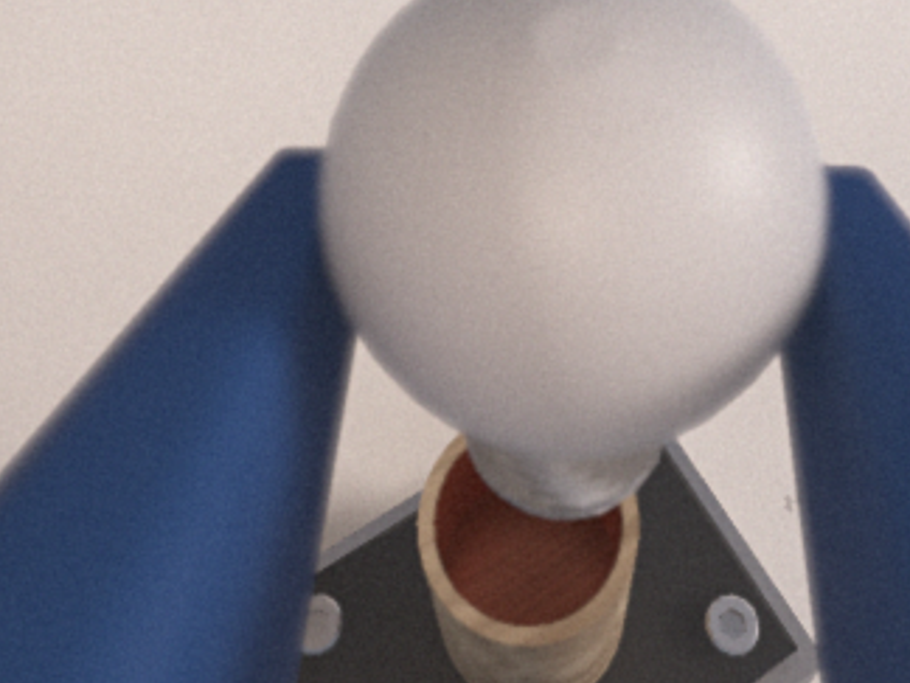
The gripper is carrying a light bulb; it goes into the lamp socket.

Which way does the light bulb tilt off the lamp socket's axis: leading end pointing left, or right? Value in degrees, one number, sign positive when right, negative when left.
0
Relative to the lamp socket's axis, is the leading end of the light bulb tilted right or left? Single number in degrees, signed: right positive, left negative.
0
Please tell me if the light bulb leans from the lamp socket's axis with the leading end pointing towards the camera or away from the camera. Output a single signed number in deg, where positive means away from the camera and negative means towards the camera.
0
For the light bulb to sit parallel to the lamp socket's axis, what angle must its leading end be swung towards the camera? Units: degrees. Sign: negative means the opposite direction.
0
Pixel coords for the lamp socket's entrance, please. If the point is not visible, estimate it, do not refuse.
[528, 519]
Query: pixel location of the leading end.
[562, 413]
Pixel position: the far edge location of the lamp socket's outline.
[528, 422]
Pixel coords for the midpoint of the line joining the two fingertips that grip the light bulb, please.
[569, 226]
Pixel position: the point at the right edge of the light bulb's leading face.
[656, 413]
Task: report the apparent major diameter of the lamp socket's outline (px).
204 px
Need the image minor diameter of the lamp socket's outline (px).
189 px
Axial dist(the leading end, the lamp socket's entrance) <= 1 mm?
No
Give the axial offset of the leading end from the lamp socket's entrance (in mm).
25.6 mm
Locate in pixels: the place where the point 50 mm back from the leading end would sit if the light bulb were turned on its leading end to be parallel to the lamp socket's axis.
[570, 41]
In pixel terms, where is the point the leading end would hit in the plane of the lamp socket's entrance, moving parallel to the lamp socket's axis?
[560, 513]
